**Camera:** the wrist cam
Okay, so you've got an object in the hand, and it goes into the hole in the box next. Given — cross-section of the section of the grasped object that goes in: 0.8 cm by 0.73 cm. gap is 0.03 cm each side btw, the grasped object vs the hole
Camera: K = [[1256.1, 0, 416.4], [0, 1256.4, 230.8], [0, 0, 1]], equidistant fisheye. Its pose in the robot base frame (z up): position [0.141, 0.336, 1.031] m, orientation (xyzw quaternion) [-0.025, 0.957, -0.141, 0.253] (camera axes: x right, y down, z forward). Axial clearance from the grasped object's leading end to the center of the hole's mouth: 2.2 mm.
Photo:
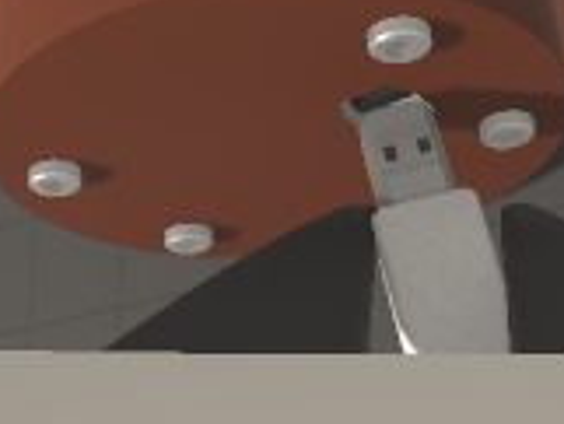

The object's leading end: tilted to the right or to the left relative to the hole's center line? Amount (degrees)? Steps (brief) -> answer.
Leading end at (395, 122)
20 mm back along its center line: (444, 288)
If it were straight, that would be at (416, 298)
The difference has a component of 28.4 px to the right
At about 10.03 px/mm, that's 28.4 / 10.03 = 2.8 mm
Its back end leans asin(2.8 / 20) = 8° that way, so its leading end points to the left
Final answer: Left, 8 deg

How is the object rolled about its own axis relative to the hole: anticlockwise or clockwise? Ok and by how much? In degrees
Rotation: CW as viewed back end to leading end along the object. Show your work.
Across its leading end, its midline runs from (359, 130) to (431, 113)
Matched to the hole, that would run from (364, 138) to (427, 105)
So it's rolled about 28° clockwise
Final answer: Clockwise, 28 deg

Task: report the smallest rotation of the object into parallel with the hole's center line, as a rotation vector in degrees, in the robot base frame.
[0, 0, -9]

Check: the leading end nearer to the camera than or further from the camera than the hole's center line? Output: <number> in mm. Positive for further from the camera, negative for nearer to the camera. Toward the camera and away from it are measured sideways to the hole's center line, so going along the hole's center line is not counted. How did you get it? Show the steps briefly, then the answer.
Leading end at (395, 122), hole at (382, 108)
Gap along the axis ≈ 2.2 mm
Pushed straight in, it lands at (393, 103)
Its miss has a component of 2.9 px nearer to the camera
Scale that way ≈ 4.36 px/mm
Offset = 2.9 / 4.36 = 0.7 mm
Final answer: -0.7

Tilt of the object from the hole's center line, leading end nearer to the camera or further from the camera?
Further

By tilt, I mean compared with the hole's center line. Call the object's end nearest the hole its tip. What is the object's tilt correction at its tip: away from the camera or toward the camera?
The tip needs 4° toward the camera.

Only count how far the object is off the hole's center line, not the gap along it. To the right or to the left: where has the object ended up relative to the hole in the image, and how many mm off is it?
To the right, 1.2 mm

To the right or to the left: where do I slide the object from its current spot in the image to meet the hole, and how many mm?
To the left, 1.2 mm

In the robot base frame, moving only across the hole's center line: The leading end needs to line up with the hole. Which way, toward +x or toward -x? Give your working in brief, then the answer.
Move to the right ≈ -1.2 mm, along [-0.86, -0.23, -0.45]
Move further from the camera ≈ 0.7 mm, along [0.44, 0.12, -0.89]
x: -1.2 × -0.86 + 0.7 × 0.44 = 1.3 mm
Final answer: +x

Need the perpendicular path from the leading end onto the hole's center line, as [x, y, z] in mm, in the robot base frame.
[1.3, 0.4, -0.1]

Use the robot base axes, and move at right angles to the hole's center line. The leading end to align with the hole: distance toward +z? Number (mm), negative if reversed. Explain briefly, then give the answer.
Move to the right ≈ -1.2 mm, along [-0.86, -0.23, -0.45]
Move further from the camera ≈ 0.7 mm, along [0.44, 0.12, -0.89]
z: -1.2 × -0.45 + 0.7 × -0.89 = -0.1 mm
Final answer: -0.1
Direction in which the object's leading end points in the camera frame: [-0.25, -0.86, 0.44]
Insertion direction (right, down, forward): [-0.11, -0.92, 0.38]
